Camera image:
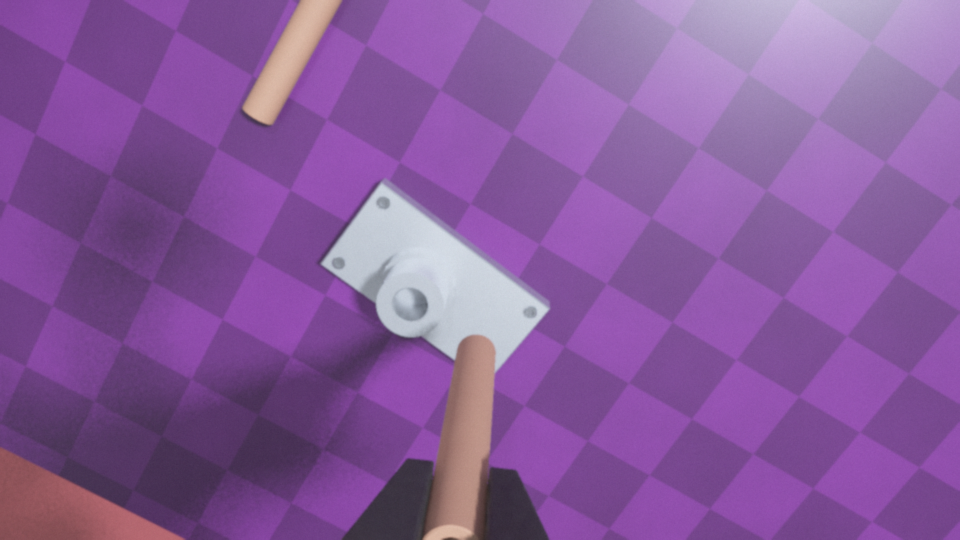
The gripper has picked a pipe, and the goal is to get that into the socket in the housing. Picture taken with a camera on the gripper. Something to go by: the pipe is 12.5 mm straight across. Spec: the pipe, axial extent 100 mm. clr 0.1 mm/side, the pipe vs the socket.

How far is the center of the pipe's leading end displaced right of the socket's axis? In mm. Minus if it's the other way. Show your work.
Tip at [476, 352], socket at [410, 305]
Gap along the axis ≈ 34.5 mm
Pushed straight in, it lands at [480, 314]
Its miss has a component of 70.9 px right
Scale that way ≈ 2.78 px/mm
Offset = 70.9 / 2.78 = 25.5 mm
So: 25.5
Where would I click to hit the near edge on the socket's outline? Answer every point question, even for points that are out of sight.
[414, 289]
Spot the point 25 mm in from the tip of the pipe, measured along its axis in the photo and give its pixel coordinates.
[472, 386]
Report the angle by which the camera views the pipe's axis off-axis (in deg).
23
